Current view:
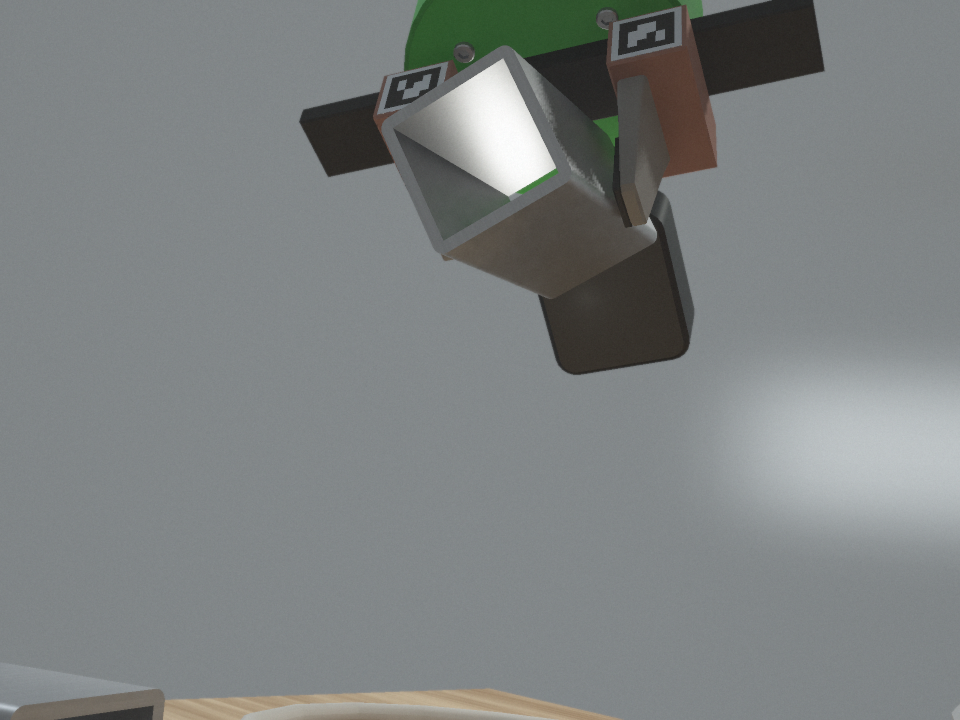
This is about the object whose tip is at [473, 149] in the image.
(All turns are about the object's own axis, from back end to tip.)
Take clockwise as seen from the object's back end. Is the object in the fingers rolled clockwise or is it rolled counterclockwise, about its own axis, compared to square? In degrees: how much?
18.5 deg clockwise
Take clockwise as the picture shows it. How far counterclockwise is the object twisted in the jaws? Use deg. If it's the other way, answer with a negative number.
18.5
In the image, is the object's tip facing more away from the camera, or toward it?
toward
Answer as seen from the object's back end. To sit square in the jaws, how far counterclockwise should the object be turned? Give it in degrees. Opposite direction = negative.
18.5
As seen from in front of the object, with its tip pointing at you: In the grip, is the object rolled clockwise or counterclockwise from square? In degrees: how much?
18.5 deg counterclockwise
